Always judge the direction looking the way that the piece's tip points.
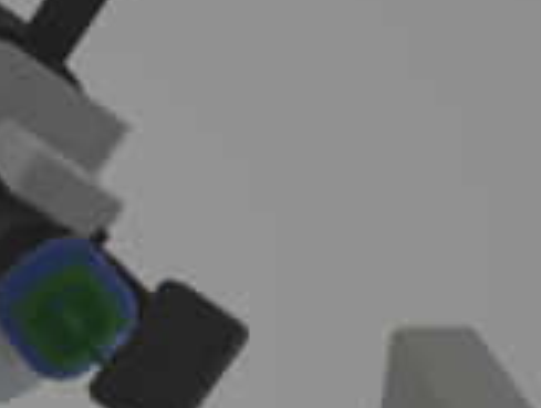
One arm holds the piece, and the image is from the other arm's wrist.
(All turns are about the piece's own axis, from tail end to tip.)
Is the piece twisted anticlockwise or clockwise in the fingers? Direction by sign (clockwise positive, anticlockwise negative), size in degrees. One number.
-19

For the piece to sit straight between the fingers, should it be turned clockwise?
Yes
